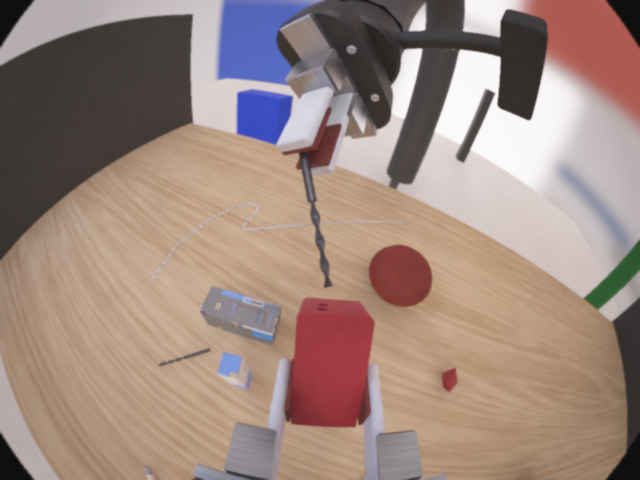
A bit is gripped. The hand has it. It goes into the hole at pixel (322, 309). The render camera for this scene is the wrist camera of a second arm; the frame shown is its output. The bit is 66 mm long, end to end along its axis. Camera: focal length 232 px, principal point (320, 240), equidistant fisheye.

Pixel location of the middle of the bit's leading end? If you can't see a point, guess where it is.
(328, 286)

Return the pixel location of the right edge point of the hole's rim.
(328, 309)

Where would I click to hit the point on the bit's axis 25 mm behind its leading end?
(317, 228)

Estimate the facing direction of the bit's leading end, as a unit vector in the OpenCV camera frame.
[0.19, 0.98, 0.00]

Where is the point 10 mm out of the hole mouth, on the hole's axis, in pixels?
(324, 285)

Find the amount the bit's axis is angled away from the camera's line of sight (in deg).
78

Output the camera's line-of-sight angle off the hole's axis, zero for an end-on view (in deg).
75

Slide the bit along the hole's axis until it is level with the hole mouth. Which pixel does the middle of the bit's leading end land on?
(326, 307)

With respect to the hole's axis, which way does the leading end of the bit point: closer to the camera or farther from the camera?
farther

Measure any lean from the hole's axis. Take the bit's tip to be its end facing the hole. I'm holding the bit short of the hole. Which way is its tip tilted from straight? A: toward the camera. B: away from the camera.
B

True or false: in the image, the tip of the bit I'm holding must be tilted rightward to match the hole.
False

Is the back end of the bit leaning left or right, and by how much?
Left, 15°

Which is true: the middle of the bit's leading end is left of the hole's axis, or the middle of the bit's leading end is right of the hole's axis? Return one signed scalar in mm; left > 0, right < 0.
-1.7

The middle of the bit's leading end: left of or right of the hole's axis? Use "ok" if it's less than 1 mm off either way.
right

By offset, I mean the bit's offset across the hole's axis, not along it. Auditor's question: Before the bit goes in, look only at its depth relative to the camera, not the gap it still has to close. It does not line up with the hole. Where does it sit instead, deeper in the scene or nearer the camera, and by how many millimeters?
Deeper in the scene, 3.1 mm

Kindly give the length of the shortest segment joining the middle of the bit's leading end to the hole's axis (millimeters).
3.6
